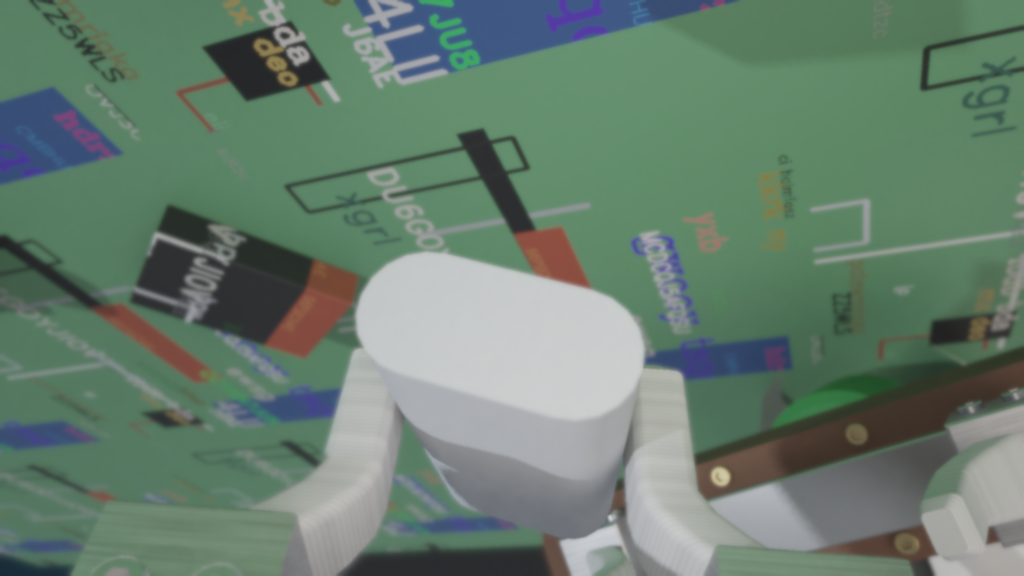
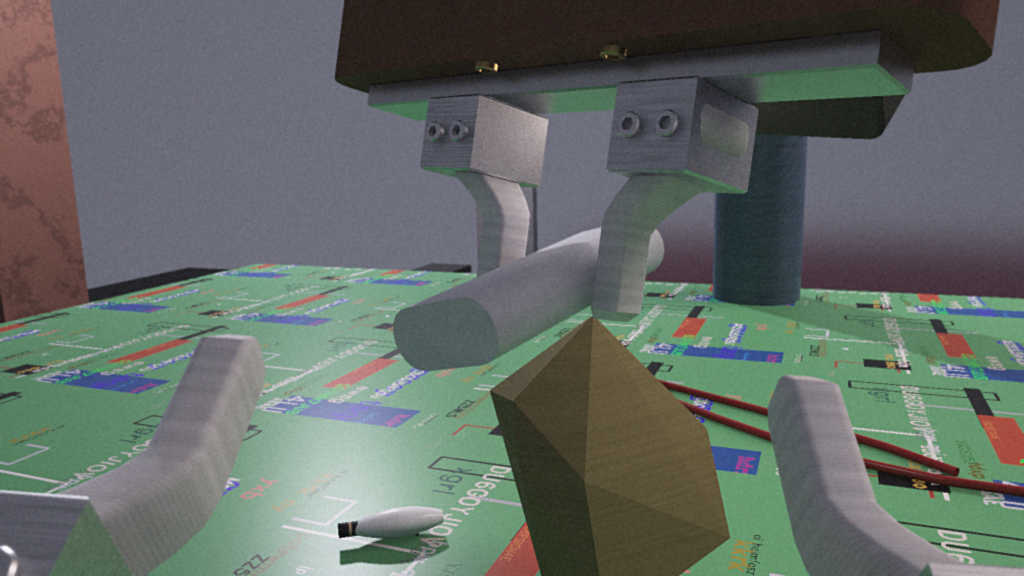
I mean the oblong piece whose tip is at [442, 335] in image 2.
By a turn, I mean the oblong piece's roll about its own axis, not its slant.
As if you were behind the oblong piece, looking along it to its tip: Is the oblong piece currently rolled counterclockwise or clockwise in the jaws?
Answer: clockwise

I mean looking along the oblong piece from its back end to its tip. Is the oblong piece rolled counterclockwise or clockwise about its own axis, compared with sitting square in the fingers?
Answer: clockwise

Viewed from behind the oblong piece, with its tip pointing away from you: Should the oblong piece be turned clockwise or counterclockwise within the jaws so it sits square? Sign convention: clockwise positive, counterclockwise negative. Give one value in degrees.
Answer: -14

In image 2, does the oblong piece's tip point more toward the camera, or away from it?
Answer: toward
